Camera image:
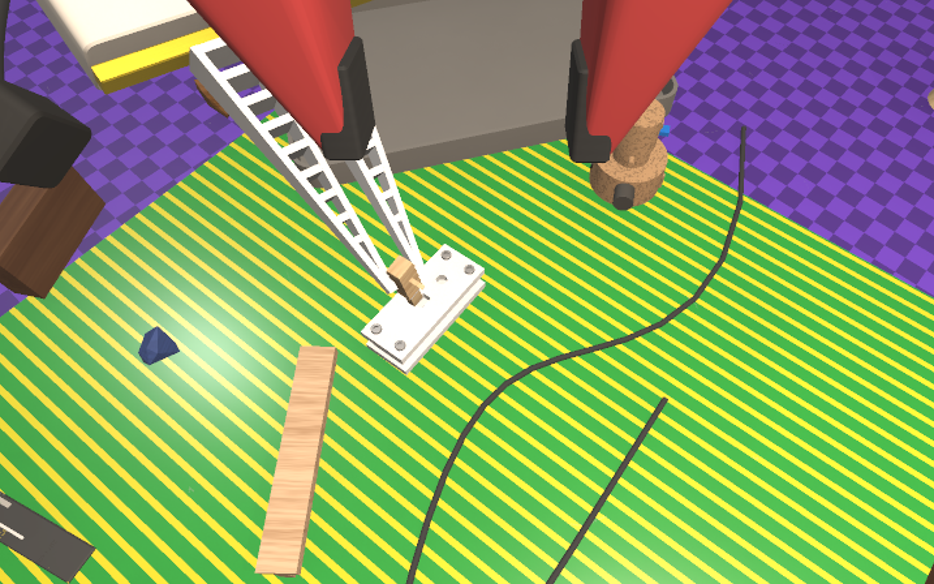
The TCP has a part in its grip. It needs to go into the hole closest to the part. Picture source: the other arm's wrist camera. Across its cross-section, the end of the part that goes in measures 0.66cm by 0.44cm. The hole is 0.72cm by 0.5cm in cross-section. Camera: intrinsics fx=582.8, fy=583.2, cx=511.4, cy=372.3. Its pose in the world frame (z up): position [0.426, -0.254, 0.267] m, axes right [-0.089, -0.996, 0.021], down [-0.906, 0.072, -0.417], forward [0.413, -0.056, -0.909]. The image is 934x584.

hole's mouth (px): [422, 300]
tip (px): [415, 299]
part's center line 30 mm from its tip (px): [401, 270]
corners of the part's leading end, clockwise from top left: [416, 292], [423, 296], [414, 307], [407, 302]
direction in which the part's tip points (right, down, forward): [0.05, 0.31, 0.95]
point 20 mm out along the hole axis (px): [417, 277]
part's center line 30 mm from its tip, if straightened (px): [406, 263]
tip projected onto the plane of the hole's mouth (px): [417, 306]
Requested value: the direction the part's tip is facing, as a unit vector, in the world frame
[0.10, -0.08, -0.99]
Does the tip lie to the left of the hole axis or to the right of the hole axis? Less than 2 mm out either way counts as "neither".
left
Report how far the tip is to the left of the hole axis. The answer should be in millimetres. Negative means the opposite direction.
3
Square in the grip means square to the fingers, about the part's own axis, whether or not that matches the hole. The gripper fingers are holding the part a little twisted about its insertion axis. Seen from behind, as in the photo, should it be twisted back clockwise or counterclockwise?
Clockwise
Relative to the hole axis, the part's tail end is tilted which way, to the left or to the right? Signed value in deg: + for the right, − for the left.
-6
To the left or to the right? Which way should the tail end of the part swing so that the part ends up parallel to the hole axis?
right
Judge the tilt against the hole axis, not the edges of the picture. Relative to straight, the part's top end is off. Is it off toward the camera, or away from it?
toward
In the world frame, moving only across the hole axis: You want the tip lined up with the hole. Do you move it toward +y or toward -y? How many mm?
-y, 3 mm
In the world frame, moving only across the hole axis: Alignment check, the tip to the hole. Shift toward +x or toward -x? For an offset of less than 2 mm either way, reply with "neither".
+x
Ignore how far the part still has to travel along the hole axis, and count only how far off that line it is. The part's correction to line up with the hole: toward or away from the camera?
Away
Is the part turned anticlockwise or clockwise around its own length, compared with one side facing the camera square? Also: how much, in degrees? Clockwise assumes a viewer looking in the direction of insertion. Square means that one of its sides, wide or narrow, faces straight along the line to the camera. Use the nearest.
anticlockwise, 29°
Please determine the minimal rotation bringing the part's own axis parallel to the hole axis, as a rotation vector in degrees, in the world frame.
[5, 6, 0]
